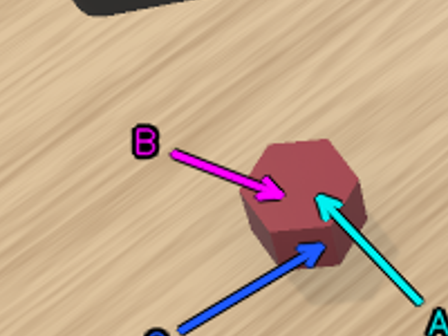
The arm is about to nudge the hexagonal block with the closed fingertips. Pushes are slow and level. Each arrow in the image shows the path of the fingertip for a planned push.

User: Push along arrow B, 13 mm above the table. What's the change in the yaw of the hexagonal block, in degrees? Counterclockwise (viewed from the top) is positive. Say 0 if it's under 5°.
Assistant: 0
